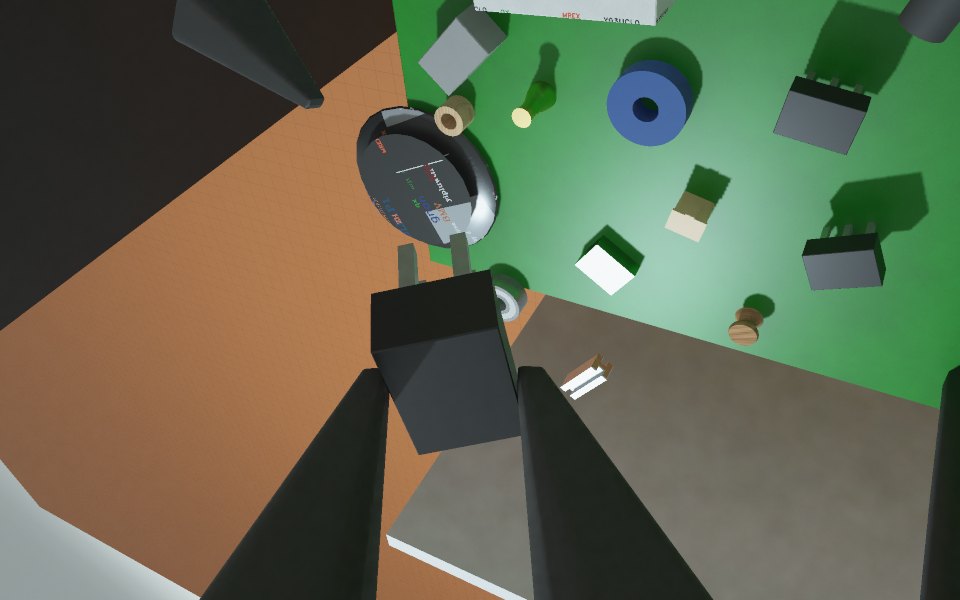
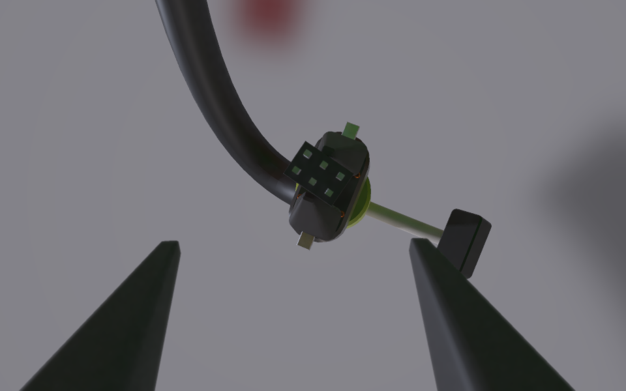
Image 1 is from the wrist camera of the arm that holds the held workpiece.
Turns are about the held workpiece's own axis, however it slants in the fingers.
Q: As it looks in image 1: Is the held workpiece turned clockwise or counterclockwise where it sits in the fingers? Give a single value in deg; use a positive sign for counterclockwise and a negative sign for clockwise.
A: 12
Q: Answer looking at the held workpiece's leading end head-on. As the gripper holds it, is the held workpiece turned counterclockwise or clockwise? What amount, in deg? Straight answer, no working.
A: clockwise, 12 degrees
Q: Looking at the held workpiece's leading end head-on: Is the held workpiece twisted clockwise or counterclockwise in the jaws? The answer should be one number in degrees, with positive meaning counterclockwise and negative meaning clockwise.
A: -12
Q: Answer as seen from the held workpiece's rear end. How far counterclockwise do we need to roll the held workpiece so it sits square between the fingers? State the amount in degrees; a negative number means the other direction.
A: -12
